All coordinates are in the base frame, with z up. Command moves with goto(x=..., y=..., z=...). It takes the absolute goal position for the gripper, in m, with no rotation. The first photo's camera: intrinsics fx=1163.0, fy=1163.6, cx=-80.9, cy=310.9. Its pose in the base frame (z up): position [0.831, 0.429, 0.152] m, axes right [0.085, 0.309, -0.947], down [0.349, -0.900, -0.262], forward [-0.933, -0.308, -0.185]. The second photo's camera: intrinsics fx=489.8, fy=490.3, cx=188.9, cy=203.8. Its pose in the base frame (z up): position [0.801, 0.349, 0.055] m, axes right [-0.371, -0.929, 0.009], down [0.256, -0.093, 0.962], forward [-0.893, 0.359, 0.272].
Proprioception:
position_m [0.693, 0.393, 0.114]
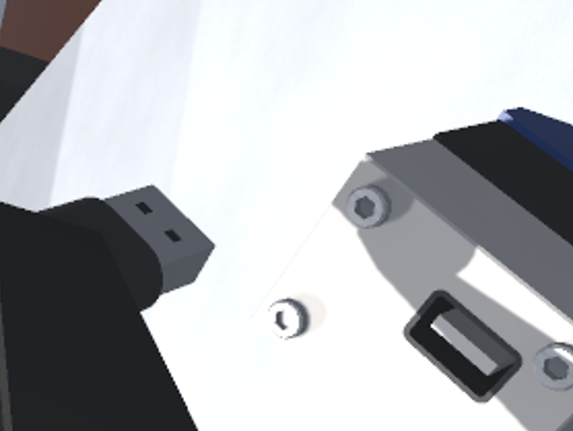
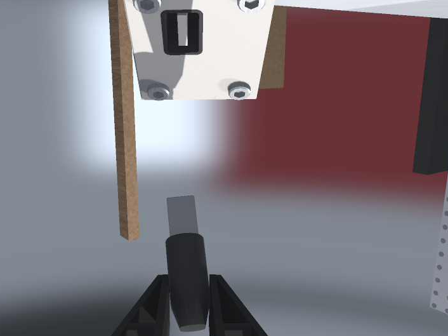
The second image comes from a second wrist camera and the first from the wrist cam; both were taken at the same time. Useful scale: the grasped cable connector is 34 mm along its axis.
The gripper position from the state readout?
[0.693, 0.393, 0.114]
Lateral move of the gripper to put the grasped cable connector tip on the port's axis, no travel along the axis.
goto(x=0.716, y=0.383, z=0.094)
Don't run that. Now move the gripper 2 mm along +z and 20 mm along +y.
goto(x=0.693, y=0.413, z=0.116)
